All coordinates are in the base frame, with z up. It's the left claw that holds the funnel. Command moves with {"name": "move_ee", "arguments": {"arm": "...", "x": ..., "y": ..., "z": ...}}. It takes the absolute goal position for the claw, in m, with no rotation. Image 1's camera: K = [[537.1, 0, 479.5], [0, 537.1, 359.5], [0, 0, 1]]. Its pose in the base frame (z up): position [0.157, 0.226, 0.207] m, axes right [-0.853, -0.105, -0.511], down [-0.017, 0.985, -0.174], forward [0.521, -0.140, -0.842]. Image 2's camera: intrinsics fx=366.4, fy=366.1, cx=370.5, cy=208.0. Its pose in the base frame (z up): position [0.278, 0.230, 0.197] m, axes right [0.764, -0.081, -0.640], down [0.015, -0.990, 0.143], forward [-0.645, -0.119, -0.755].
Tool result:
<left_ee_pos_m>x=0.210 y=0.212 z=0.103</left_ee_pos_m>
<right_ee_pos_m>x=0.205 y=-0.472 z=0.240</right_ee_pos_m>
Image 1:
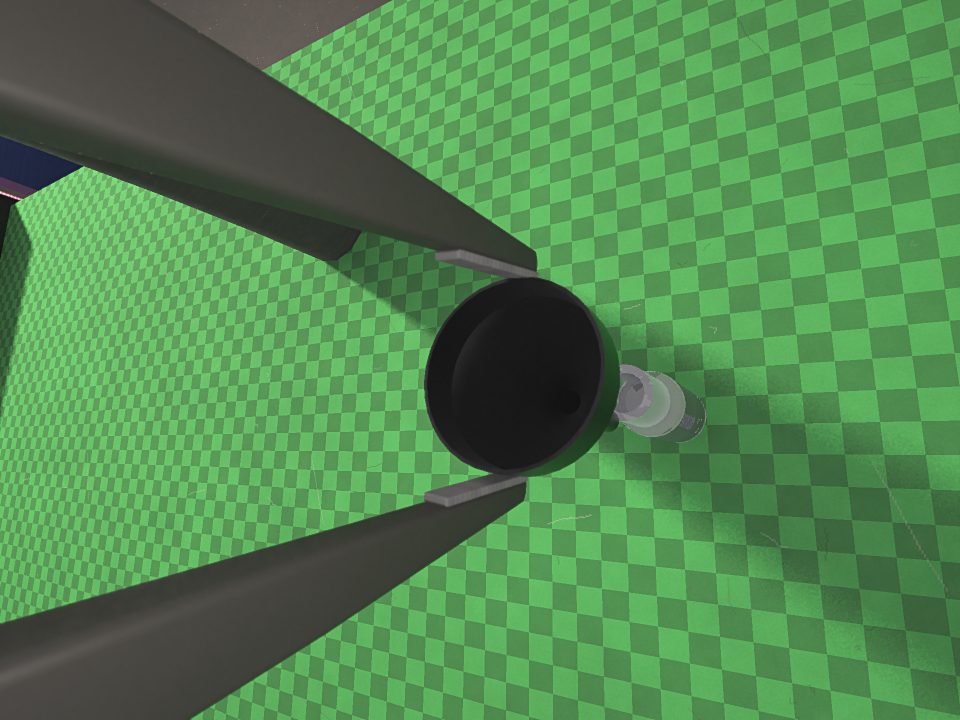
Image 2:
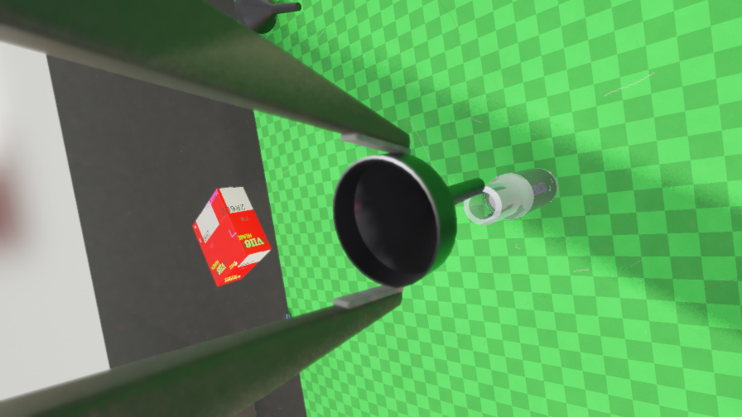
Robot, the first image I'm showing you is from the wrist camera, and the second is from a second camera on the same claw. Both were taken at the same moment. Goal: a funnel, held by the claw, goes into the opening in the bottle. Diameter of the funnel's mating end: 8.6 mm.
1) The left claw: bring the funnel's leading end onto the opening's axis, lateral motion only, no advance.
{"name": "move_ee", "arguments": {"arm": "left", "x": 0.208, "y": 0.202, "z": 0.103}}
